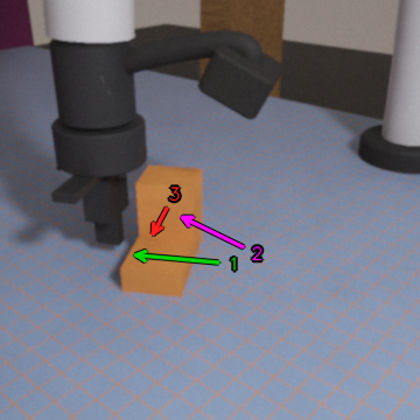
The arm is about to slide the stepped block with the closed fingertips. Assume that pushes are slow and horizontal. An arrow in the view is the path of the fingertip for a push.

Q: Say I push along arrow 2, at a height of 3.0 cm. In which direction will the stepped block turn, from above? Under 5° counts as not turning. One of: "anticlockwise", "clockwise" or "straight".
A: anticlockwise
